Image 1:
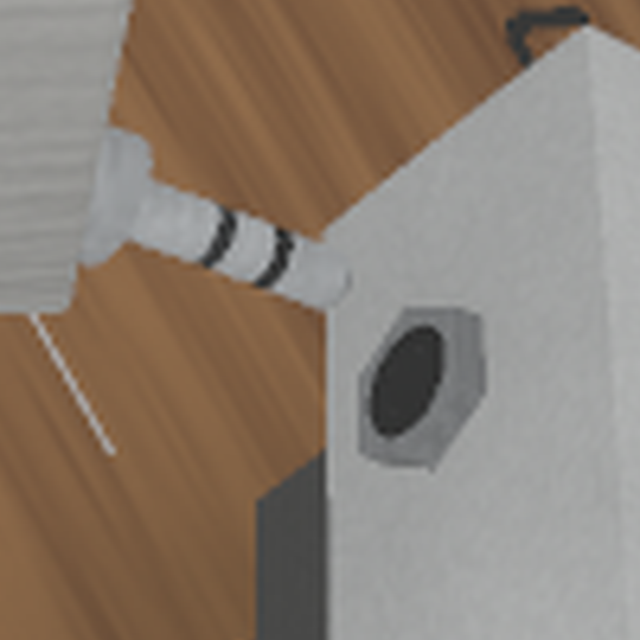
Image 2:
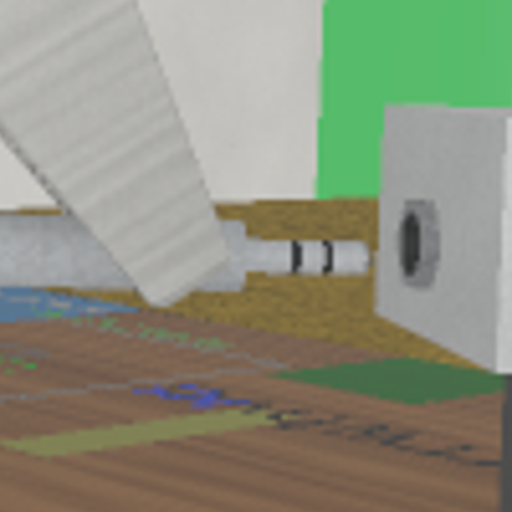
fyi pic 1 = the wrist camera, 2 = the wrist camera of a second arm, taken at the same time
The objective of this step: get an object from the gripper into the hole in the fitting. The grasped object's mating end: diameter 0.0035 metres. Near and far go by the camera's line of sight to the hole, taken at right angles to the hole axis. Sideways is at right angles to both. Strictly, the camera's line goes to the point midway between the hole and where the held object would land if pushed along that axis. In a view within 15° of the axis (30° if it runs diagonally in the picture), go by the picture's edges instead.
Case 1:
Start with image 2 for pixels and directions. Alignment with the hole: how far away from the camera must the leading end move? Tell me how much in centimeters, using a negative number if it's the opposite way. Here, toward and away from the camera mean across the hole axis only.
-0.7
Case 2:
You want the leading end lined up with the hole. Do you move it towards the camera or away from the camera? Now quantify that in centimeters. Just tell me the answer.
Towards, 0.7 cm
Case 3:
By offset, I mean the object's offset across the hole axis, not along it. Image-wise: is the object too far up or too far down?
Too far down
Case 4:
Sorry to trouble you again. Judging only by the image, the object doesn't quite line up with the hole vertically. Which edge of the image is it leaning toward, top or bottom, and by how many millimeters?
Bottom, 2 mm
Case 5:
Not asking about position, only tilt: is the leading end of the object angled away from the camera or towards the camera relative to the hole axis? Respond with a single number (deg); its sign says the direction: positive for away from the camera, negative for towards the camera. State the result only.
0
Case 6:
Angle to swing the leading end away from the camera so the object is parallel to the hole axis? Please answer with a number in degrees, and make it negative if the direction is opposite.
0
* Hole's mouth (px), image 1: (406, 381)
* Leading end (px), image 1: (339, 284)
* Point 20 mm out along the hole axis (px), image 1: (72, 261)
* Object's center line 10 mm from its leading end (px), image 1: (180, 224)
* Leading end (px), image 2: (367, 258)
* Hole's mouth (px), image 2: (410, 243)
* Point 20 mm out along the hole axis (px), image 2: (222, 239)
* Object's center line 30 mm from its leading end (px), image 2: (89, 251)
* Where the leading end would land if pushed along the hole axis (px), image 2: (390, 258)
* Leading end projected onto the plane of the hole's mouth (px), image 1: (377, 299)
